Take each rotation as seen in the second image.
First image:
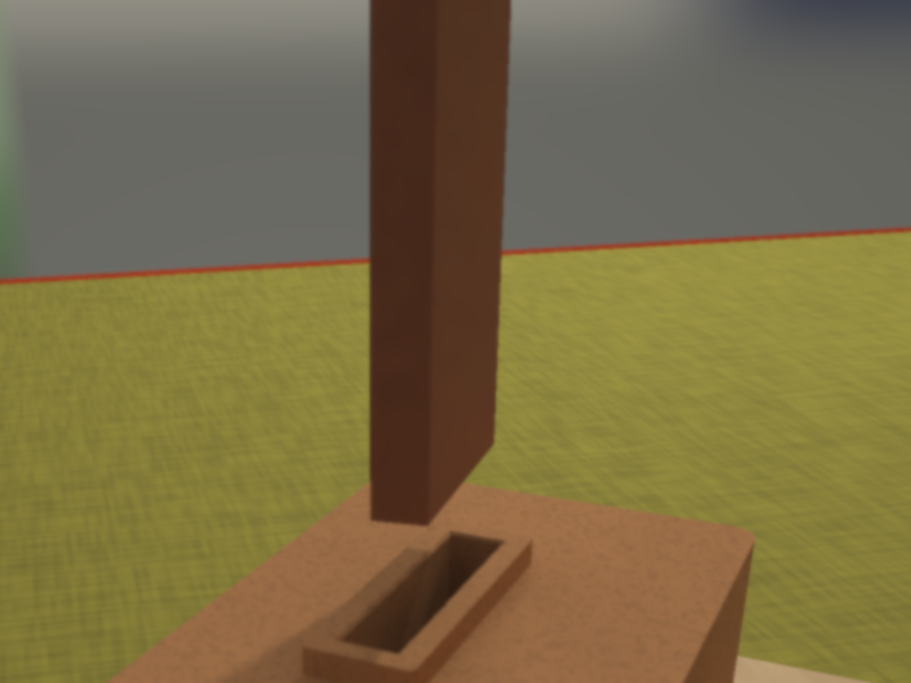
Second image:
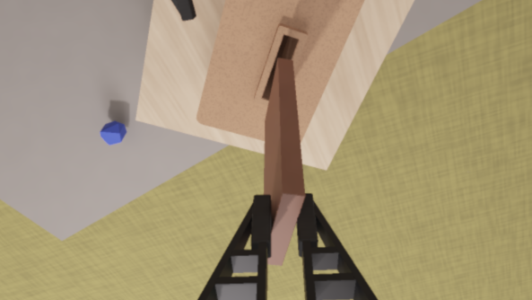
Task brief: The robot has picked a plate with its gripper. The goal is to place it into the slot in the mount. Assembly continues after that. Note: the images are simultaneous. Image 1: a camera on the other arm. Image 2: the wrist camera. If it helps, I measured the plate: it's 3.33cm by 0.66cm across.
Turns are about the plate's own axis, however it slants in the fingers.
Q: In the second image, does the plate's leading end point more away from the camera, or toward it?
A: Away
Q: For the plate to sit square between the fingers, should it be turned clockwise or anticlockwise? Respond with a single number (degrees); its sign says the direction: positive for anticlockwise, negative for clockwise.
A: 13
